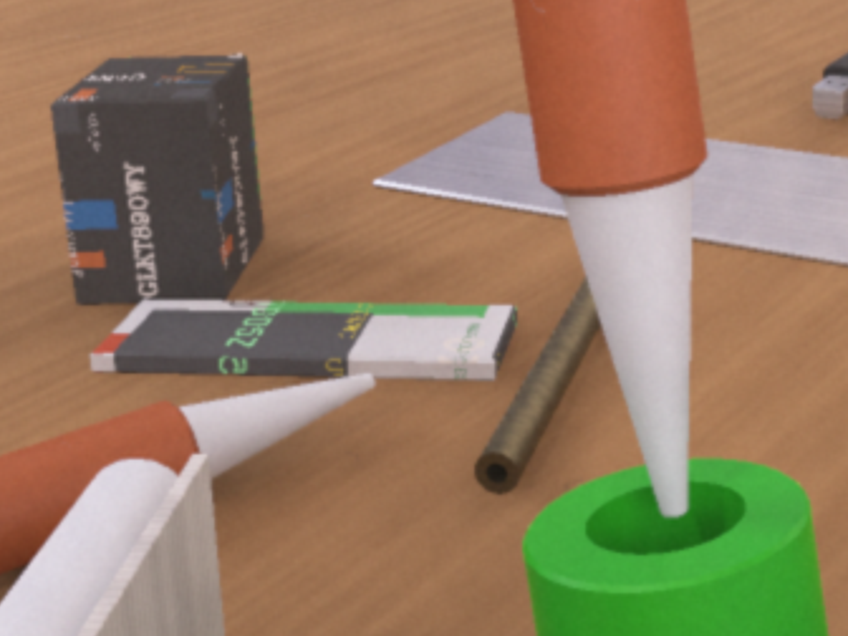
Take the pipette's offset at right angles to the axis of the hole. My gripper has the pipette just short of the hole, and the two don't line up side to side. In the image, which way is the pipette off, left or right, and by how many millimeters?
Right, 0.8 mm

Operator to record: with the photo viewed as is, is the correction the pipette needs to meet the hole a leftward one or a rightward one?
Leftward

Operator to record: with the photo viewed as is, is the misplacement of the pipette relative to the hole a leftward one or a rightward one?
Rightward
